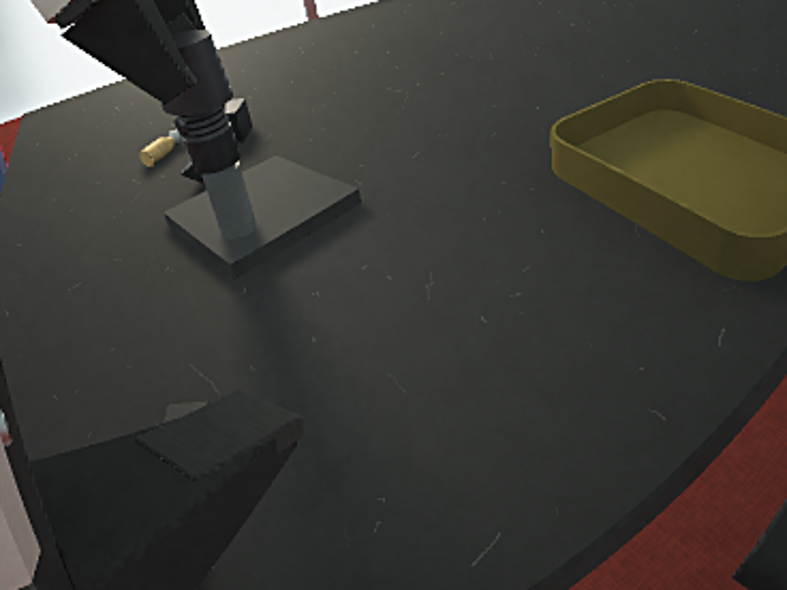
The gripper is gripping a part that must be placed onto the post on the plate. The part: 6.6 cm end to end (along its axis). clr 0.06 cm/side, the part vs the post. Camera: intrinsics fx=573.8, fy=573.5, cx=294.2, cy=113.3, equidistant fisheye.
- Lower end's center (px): (217, 162)
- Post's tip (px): (220, 167)
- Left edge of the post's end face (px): (201, 173)
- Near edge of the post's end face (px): (222, 175)
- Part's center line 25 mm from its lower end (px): (202, 118)
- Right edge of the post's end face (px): (238, 161)
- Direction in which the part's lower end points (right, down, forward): [0.25, 0.90, 0.35]
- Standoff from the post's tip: 3.4 mm
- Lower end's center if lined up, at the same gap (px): (218, 161)
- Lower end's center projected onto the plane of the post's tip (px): (219, 168)
